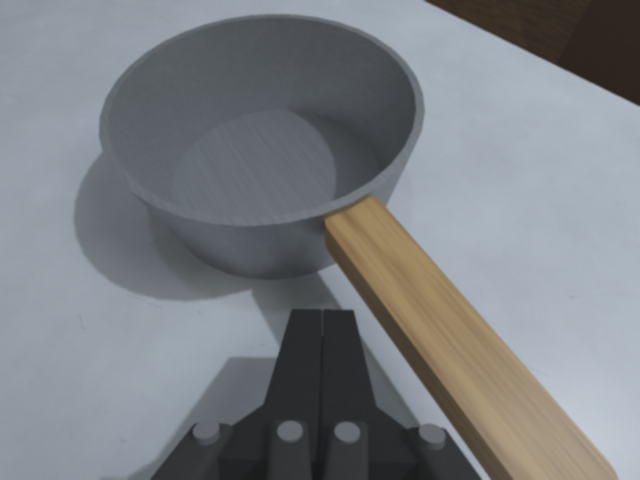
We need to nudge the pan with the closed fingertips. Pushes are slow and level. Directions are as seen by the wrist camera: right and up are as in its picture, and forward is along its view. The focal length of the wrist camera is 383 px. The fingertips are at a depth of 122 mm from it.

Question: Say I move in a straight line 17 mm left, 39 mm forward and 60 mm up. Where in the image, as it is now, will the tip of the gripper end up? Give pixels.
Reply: [281, 166]

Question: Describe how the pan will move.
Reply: It slides along with almost no turn.

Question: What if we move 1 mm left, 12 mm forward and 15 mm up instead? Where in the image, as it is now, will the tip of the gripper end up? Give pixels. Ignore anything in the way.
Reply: [318, 281]

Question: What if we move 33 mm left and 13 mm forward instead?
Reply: [230, 322]
